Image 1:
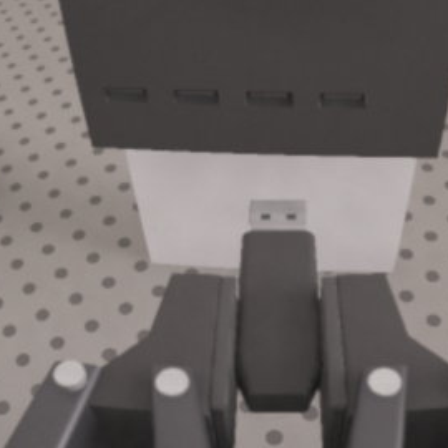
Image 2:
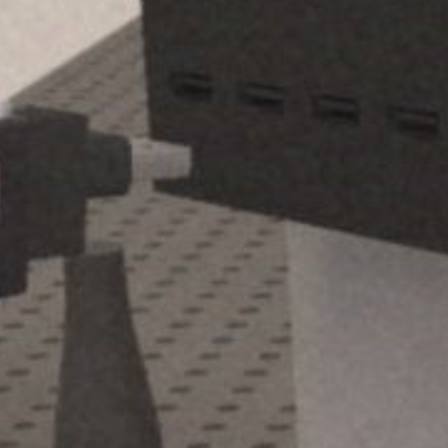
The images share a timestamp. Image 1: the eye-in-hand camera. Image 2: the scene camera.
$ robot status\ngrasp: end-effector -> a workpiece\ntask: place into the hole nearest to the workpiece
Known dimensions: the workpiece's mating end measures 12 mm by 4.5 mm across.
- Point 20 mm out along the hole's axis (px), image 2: (235, 131)

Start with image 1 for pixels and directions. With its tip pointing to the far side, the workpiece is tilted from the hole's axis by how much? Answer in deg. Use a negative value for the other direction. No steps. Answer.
7

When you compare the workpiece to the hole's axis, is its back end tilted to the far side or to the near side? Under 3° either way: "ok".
Near side
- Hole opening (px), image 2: (333, 111)
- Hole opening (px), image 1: (268, 99)
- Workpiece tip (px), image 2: (166, 157)

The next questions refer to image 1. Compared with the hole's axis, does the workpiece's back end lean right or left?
Right

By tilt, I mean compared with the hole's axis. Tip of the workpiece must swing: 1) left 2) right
2
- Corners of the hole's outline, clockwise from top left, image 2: (308, 92), (357, 100), (358, 130), (310, 122)
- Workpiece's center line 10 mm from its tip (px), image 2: (114, 161)

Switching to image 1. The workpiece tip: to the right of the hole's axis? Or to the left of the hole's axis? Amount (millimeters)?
Right, 4.2 mm

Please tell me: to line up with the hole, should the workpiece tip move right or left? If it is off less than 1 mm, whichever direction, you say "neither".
Left
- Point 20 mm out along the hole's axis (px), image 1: (263, 151)
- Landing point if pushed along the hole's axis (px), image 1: (284, 102)
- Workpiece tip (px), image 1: (278, 206)
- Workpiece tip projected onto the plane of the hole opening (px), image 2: (350, 119)
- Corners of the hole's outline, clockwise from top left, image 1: (244, 91), (292, 92), (292, 107), (245, 106)
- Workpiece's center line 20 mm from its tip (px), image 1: (278, 274)

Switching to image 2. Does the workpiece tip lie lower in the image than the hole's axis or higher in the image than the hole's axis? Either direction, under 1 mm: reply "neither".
Lower
